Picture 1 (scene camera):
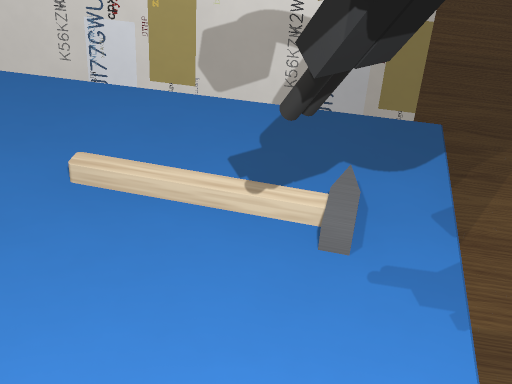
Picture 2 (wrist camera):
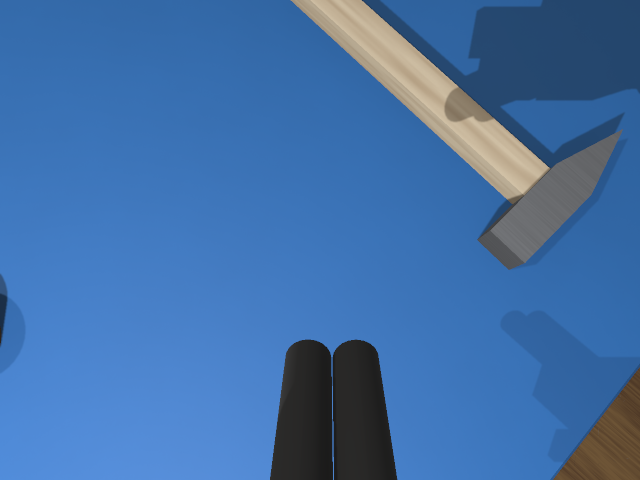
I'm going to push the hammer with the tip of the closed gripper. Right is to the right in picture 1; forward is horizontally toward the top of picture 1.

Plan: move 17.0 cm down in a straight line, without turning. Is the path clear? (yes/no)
no
